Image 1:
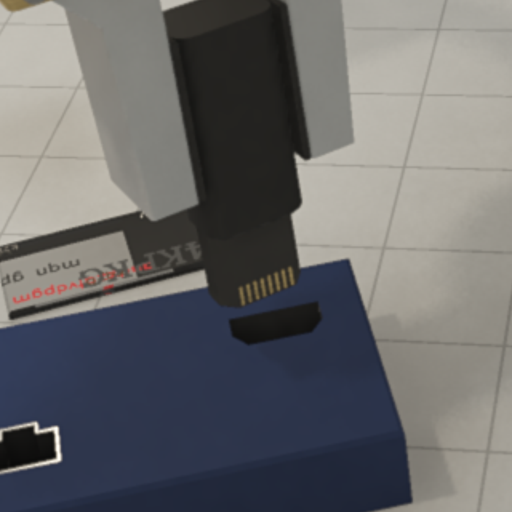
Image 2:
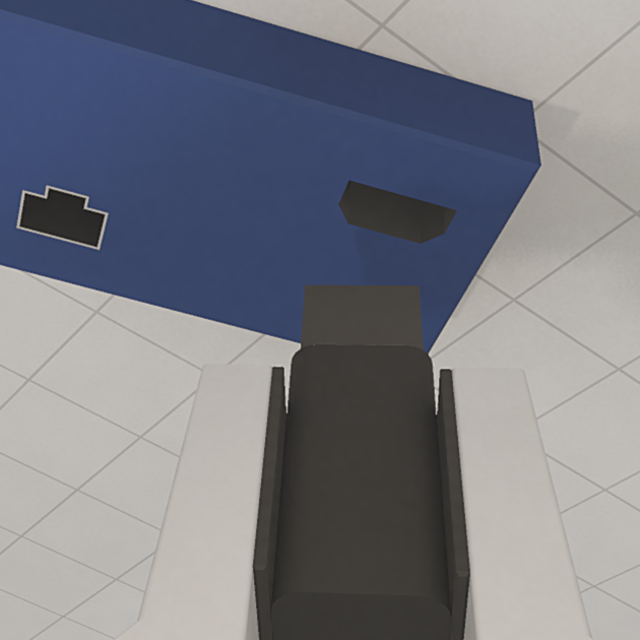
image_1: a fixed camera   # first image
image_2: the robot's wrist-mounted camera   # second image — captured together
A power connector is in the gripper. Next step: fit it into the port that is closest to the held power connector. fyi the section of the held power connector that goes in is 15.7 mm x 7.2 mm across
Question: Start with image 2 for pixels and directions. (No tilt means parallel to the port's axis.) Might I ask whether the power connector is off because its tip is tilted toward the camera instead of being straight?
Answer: No

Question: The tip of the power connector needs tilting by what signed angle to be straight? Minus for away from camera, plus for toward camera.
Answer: +7°

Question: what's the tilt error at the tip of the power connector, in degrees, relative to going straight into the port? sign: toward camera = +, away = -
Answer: -7°

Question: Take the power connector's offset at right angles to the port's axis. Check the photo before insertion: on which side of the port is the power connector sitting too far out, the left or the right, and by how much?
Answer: The left, 4.2 mm

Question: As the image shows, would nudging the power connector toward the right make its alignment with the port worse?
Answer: No

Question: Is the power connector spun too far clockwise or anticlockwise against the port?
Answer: anticlockwise

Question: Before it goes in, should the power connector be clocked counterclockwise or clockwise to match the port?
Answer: clockwise

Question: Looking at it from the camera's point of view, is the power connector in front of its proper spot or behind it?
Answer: behind

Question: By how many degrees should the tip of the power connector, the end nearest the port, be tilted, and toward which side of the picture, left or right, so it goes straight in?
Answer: 2° to the right
